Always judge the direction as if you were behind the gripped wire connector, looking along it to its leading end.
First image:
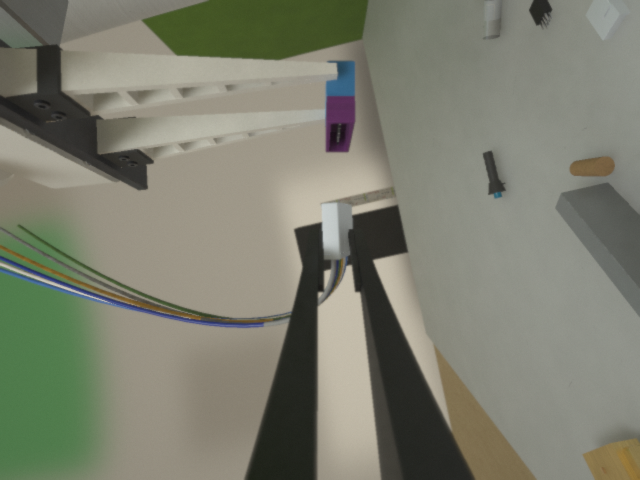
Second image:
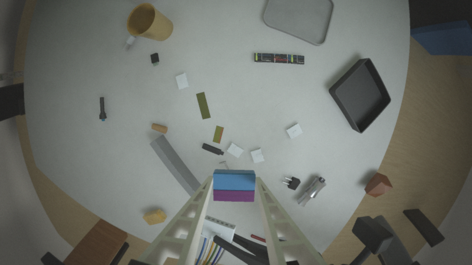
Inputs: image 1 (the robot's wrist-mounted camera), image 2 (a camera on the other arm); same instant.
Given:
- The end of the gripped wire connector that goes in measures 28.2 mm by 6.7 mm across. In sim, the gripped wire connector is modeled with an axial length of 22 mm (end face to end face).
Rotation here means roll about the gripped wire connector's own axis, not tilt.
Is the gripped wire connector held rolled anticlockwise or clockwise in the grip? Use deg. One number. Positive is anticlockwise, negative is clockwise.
16
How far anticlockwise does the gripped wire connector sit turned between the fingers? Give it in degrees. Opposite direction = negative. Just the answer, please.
16
